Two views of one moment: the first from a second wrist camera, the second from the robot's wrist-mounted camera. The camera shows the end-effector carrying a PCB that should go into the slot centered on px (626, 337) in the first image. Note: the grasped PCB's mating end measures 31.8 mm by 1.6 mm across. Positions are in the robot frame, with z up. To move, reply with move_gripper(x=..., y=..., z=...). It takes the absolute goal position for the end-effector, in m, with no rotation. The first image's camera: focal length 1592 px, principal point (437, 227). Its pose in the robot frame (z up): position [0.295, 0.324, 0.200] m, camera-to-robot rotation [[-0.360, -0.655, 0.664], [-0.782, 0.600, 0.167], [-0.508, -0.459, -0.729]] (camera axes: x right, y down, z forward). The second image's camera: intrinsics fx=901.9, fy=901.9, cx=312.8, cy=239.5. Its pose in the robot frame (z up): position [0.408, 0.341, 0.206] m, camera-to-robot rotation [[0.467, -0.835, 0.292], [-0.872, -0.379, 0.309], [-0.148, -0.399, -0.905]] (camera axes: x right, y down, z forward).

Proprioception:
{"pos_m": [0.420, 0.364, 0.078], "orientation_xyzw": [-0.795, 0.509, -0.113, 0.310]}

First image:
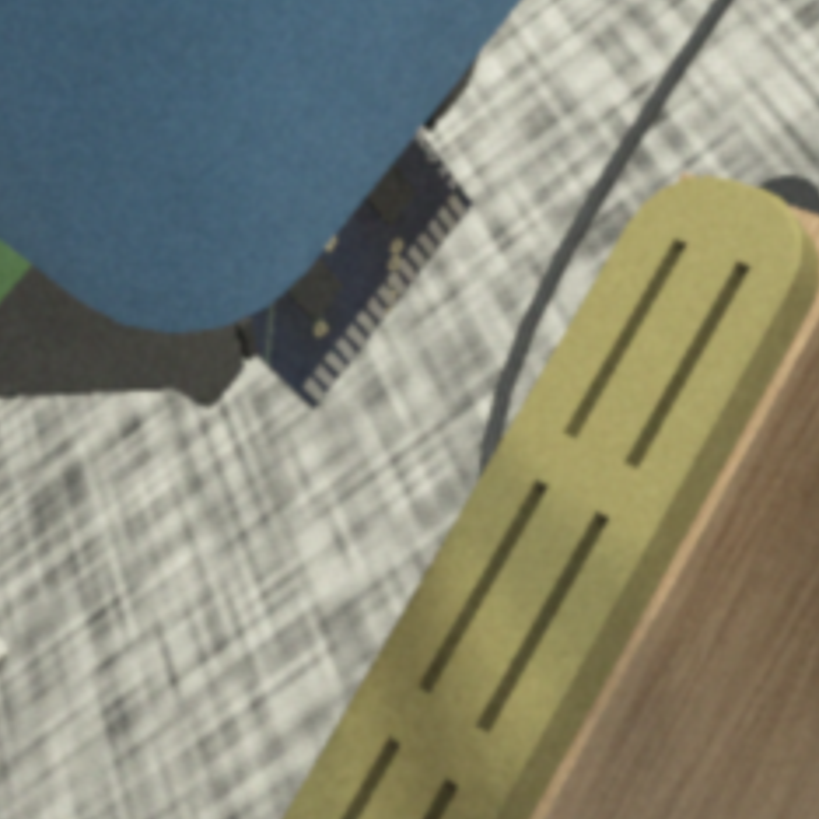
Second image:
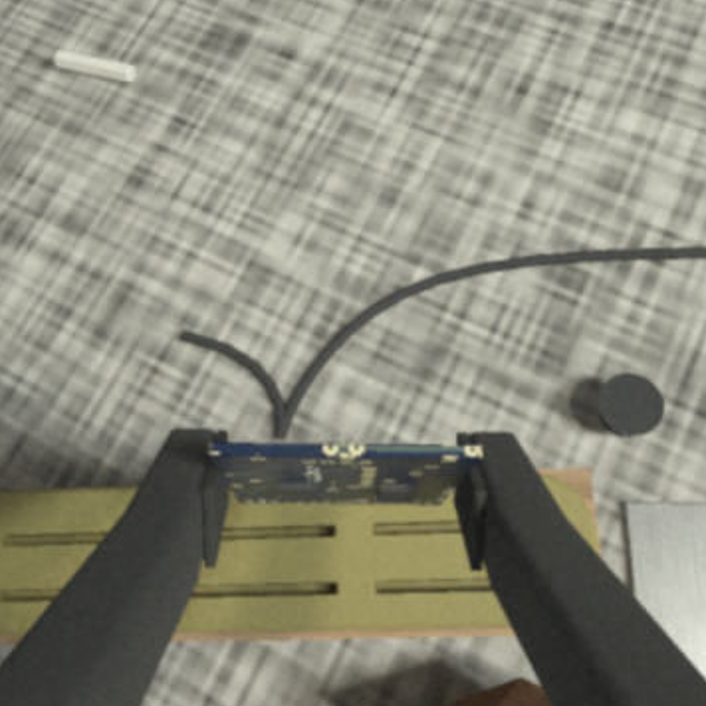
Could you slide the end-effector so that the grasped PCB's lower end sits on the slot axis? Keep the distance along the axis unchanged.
move_gripper(x=0.429, y=0.349, z=0.078)
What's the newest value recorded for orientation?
[-0.795, 0.509, -0.113, 0.310]
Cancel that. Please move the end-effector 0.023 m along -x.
move_gripper(x=0.397, y=0.364, z=0.078)
